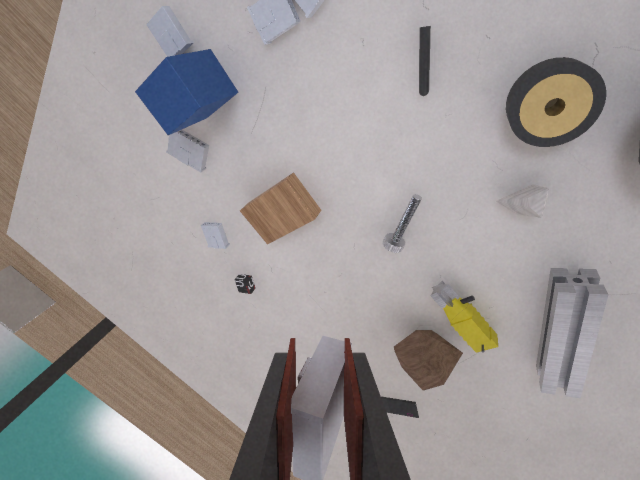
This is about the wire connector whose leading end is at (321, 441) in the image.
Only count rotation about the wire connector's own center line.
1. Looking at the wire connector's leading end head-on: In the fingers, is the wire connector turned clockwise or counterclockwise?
counterclockwise
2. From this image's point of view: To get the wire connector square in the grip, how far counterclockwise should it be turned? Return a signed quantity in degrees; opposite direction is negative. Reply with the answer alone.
20
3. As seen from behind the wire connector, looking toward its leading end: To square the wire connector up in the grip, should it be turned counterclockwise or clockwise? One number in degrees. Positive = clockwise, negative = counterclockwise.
-20
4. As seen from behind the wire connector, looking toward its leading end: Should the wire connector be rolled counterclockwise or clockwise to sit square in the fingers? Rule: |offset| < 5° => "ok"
counterclockwise
